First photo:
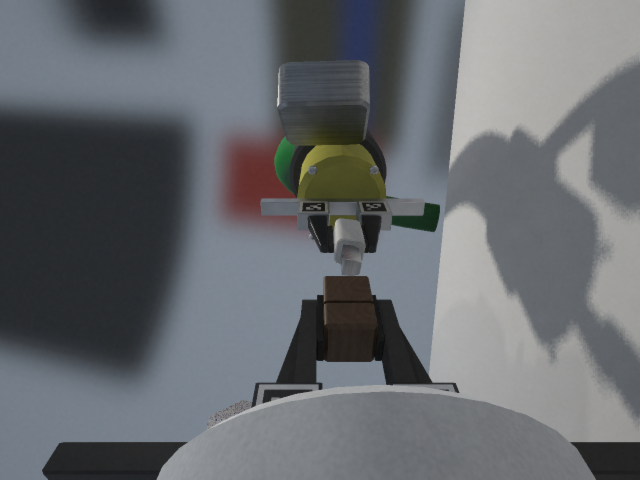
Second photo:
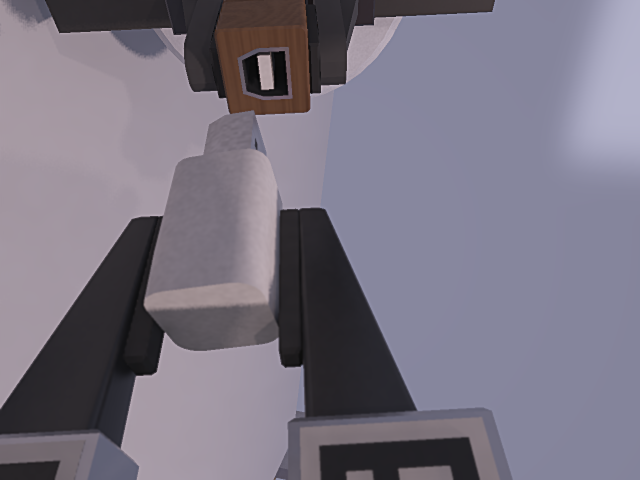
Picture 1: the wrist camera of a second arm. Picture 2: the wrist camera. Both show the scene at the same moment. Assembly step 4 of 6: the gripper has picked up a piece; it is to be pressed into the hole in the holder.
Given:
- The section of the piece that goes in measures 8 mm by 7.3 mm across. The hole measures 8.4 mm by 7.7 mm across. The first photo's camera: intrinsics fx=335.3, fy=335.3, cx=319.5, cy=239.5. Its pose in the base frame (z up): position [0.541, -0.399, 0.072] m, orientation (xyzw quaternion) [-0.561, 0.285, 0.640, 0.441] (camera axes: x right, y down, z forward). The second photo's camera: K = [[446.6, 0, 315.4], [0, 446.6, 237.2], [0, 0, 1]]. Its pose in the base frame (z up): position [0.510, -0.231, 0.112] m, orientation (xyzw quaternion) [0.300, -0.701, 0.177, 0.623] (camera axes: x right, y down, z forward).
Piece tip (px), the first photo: [352, 268]
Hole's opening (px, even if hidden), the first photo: [345, 293]
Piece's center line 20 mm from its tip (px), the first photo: [348, 243]
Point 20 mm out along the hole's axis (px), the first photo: [342, 261]
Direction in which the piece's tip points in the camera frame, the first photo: [0.00, 0.48, -0.88]
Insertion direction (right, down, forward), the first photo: [0.00, 0.52, -0.85]
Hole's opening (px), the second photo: [265, 74]
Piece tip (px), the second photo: [237, 135]
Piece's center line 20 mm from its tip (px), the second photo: [226, 230]
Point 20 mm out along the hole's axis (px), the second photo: [261, 137]
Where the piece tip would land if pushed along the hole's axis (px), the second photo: [244, 82]
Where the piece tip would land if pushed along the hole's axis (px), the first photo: [355, 296]
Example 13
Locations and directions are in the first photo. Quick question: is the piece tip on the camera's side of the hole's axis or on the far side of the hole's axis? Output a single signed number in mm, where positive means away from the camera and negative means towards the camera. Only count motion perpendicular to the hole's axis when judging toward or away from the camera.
1.8
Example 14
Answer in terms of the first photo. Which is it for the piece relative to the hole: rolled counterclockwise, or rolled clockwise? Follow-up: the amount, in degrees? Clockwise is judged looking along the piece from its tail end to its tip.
7° counterclockwise
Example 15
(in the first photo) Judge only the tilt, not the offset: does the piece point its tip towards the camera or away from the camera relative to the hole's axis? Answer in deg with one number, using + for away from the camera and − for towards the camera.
-3
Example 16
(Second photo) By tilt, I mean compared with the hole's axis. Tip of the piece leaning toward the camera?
Yes
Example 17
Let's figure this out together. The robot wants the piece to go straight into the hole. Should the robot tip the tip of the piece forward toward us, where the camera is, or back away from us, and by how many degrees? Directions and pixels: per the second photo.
Back away from us, 3 degrees.
